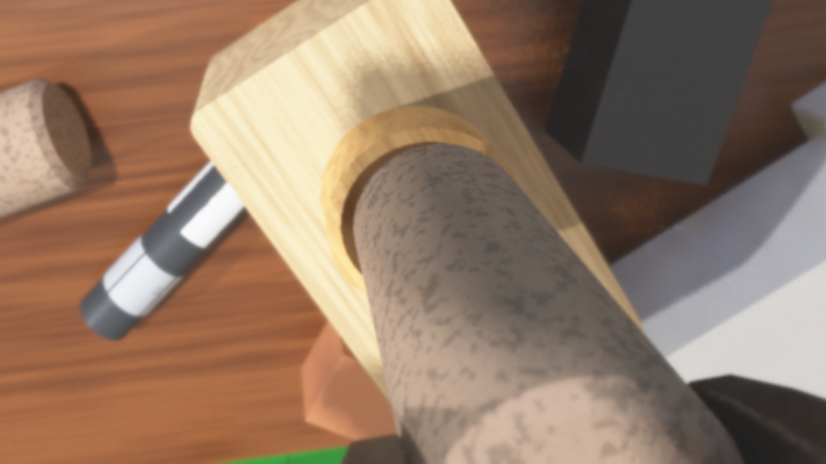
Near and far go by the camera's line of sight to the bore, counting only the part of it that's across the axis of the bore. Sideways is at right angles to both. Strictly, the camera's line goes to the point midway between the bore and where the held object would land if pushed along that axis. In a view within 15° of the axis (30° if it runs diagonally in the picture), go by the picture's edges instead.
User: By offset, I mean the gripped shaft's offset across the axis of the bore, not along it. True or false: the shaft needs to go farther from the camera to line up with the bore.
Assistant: True
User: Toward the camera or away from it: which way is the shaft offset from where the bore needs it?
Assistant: Toward
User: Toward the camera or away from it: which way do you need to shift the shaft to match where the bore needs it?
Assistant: Away
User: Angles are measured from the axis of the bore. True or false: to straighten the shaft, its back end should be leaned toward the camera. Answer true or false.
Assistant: false
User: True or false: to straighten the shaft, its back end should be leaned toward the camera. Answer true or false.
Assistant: false
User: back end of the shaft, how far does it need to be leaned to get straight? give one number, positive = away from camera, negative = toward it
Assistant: +2°
